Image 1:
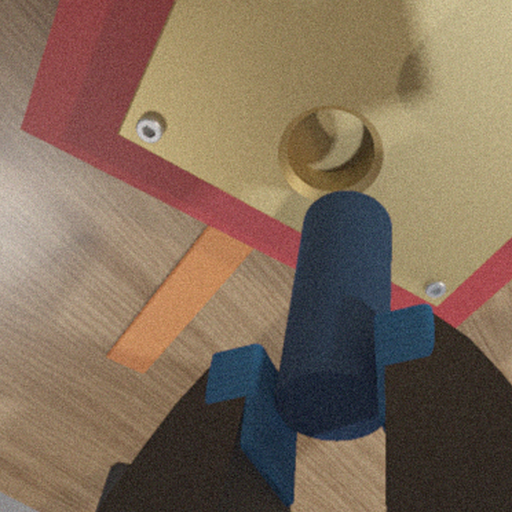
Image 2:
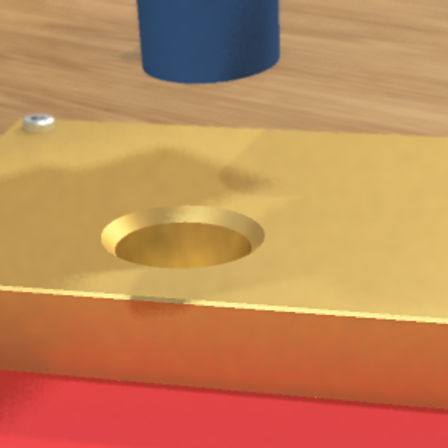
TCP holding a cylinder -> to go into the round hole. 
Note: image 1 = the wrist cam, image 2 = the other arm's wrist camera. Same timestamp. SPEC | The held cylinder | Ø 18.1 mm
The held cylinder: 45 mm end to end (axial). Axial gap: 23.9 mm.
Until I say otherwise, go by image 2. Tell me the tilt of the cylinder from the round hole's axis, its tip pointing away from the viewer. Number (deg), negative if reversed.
+3

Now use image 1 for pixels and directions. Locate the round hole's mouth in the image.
(330, 156)

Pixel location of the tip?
(347, 229)

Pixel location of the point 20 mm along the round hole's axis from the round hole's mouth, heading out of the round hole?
(330, 209)

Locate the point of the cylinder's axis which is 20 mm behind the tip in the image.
(341, 297)

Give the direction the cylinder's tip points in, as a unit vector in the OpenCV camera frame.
[0.07, -0.77, 0.63]

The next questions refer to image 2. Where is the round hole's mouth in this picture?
(182, 235)

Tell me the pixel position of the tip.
(210, 60)

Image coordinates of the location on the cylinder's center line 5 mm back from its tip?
(208, 20)

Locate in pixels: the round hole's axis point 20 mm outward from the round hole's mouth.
(181, 90)

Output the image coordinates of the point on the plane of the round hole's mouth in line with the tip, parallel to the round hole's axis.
(210, 236)

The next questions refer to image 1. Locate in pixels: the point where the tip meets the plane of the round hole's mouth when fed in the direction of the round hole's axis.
(345, 165)

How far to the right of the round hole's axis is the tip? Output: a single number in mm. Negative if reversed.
+3.4

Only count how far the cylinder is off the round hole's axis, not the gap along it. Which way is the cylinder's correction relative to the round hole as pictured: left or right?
Left
